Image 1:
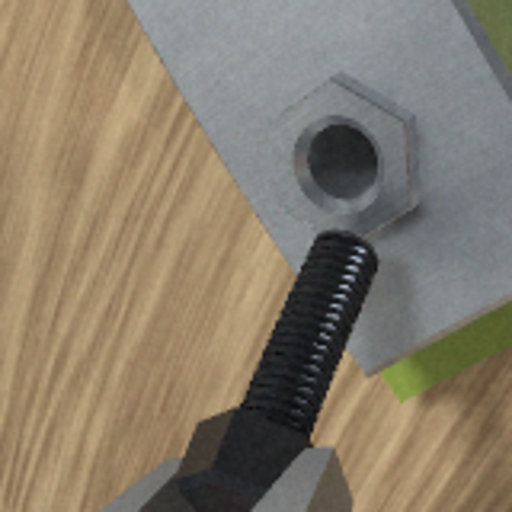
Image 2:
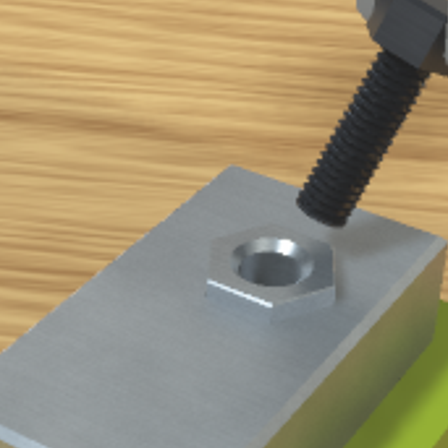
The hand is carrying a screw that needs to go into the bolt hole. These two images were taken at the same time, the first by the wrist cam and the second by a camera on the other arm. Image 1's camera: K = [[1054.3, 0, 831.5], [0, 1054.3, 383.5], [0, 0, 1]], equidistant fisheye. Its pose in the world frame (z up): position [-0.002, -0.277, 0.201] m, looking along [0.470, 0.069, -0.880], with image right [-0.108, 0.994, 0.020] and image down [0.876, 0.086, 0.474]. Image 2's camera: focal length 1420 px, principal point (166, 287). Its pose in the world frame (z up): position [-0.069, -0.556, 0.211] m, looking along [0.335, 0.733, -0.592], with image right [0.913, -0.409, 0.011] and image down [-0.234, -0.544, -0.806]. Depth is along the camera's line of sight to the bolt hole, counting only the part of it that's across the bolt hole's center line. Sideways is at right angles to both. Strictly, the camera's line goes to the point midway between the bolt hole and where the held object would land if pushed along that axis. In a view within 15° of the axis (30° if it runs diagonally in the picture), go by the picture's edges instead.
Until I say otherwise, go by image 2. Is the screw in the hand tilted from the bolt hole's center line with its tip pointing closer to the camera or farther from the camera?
Closer

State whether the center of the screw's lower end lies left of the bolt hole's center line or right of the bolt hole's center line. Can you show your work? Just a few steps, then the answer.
Tip at (319, 213), bolt hole at (271, 262)
Gap along the axis ≈ 6.5 mm
Pushed straight in, it lands at (317, 239)
Its miss has a component of 43.9 px right
Scale that way ≈ 4.86 px/mm
Offset = 43.9 / 4.86 = 9.0 mm
=> Right

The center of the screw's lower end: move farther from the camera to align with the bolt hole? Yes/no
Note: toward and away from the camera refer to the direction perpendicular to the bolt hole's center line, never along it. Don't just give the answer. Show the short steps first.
Image 2: tip at (319, 213), bolt hole at (271, 262)
Image 1: tip at (347, 252), bolt hole at (337, 165)
Let g be the gap along the axis, d the offset away from image 2's camera, and s the offset to the right in image 2
s ≈ 9.0 mm
In image 2 it looks 10.7 mm out along the axis: 0.82 g + 0.58 d - 0.01 s = 10.7
In image 1 it looks 12.4 mm across the axis (down is positive): 0.91 d + 0.41 s = 12.4
Solving: g = 6.4 mm, d = 9.6 mm
=> No
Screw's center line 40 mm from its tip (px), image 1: (260, 460)
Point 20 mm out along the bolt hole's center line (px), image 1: (285, 205)
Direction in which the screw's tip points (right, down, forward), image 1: [0.06, -0.81, 0.59]
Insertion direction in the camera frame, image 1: [-0.02, -0.47, 0.88]
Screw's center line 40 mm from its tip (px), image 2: (415, 43)
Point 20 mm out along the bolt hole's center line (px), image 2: (277, 179)
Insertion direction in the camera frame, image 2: [-0.01, 0.81, 0.59]
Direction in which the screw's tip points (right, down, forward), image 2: [-0.42, 0.81, 0.41]
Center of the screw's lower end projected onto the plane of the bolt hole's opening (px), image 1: (361, 238)
